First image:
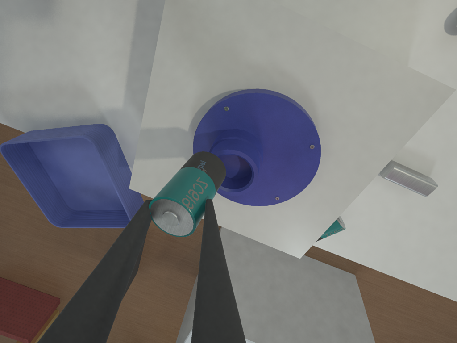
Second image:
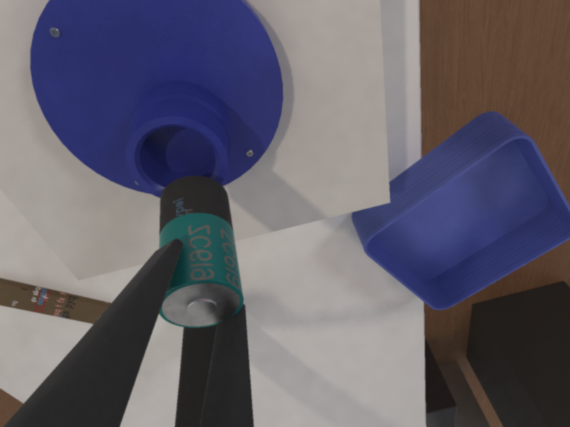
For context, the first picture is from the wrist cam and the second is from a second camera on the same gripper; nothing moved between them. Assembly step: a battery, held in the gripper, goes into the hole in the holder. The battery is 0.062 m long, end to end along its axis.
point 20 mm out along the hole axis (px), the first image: [226, 187]
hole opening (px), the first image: [231, 173]
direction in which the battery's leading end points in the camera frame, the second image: [-0.20, -0.70, 0.68]
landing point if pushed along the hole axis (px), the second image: [195, 194]
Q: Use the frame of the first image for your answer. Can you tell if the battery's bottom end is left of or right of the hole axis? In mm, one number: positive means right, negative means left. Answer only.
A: -20.1
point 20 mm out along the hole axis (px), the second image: [174, 186]
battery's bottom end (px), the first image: [207, 169]
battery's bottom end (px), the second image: [194, 201]
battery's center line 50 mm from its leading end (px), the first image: [179, 207]
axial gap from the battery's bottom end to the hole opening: 5.4 mm
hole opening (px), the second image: [178, 162]
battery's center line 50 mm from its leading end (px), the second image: [200, 283]
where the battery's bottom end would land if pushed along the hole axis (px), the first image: [208, 165]
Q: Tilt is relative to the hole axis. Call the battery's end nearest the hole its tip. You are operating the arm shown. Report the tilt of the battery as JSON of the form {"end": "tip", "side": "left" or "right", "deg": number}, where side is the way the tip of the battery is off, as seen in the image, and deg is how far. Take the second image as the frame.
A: {"end": "tip", "side": "left", "deg": 5}
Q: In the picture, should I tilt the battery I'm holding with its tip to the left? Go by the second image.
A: No
